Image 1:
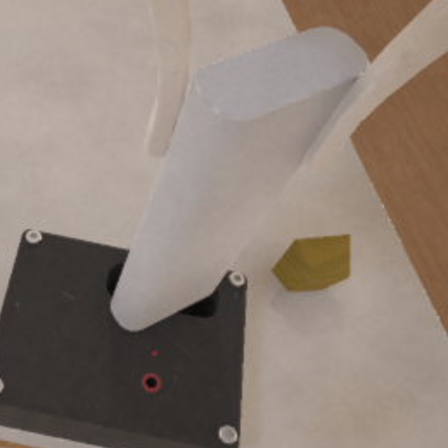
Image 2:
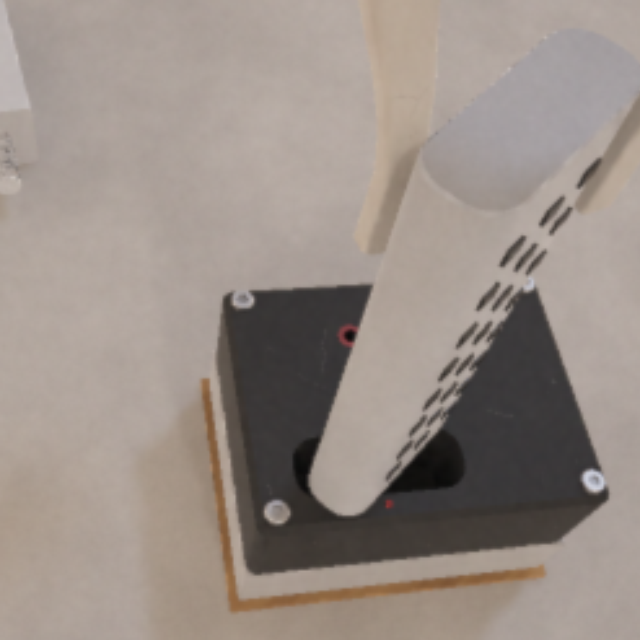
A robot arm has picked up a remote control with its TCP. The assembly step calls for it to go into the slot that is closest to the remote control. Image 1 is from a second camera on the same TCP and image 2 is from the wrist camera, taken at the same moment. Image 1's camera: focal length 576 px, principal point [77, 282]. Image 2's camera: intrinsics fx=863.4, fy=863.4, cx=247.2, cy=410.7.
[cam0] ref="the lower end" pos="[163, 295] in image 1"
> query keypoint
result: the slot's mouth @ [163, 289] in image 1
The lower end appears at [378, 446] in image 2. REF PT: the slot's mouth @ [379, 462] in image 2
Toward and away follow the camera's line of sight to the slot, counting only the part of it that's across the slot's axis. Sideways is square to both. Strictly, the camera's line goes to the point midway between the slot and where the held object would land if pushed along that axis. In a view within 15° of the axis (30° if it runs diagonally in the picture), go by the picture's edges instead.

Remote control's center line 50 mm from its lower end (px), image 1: [200, 226]
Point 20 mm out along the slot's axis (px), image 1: [174, 265]
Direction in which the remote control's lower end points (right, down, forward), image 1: [-0.11, 0.46, 0.88]
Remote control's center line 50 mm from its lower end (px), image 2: [426, 346]
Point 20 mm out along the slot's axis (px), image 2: [397, 428]
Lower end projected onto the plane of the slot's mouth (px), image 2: [376, 450]
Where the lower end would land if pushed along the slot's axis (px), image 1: [162, 297]
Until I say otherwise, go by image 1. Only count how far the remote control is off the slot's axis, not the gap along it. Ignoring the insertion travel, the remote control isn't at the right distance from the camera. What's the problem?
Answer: It's too close to the camera.
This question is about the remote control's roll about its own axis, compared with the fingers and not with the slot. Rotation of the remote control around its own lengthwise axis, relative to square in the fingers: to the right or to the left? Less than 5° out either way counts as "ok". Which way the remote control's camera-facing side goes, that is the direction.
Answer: Right
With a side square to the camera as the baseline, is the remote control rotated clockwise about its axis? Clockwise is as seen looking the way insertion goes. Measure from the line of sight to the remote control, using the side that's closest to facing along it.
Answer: Yes
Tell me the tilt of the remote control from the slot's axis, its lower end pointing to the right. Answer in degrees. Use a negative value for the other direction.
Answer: -1.0
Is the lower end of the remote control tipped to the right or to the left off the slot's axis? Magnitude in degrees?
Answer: Left, 1.0°
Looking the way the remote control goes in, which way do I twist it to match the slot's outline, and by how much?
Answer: Clockwise, 40.1°
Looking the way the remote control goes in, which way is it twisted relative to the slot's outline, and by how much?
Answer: Counterclockwise, 40.1°
